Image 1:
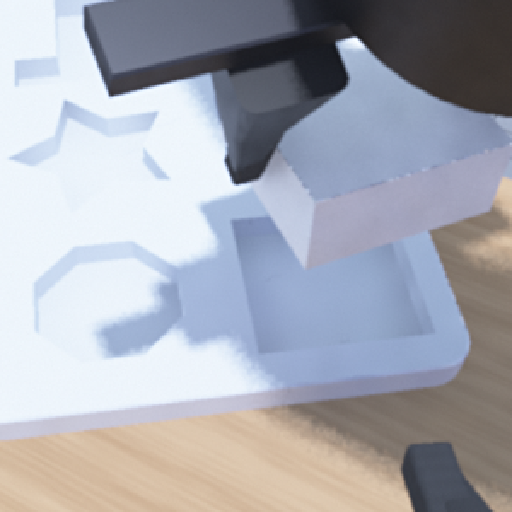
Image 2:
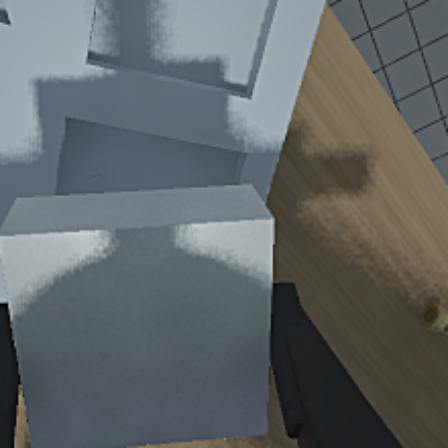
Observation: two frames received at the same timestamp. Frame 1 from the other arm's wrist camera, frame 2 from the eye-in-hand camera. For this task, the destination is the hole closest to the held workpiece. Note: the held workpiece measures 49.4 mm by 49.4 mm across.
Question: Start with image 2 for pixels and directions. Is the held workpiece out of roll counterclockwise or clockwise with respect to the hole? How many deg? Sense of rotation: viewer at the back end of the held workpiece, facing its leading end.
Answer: 14° counterclockwise
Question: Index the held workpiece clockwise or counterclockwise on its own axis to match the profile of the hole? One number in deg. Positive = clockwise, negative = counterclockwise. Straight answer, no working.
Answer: 14
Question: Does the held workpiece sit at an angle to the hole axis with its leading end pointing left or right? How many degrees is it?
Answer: 1° left
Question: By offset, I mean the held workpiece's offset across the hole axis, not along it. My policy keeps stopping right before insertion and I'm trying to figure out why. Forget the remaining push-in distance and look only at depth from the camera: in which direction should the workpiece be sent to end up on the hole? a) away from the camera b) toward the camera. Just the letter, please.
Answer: b
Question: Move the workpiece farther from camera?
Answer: No
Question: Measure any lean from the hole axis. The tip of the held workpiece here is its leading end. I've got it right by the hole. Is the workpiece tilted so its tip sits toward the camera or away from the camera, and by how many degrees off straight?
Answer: Tip away from the camera, 2°
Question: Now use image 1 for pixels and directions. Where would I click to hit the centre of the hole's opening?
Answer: (328, 273)
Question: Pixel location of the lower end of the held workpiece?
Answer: (349, 173)
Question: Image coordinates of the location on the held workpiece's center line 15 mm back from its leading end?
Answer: (359, 123)
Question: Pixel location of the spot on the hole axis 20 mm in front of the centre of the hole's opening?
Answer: (337, 226)
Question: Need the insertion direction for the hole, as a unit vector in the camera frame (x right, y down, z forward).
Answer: [-0.01, 0.54, 0.84]
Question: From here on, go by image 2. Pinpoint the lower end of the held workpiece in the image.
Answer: (142, 294)
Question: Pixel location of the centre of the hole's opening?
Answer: (140, 219)
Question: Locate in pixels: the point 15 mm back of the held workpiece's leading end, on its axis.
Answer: (144, 329)
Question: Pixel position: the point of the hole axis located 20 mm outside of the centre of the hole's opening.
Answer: (141, 250)
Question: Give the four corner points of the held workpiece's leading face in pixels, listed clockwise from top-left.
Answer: (16, 197), (251, 184), (248, 376), (44, 393)
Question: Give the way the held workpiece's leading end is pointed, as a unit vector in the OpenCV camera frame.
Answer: [-0.09, -0.37, 0.93]
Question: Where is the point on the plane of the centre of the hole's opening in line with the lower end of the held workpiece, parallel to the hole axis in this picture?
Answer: (139, 223)
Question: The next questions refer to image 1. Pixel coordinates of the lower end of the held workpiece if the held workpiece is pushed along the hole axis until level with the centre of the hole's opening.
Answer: (329, 276)
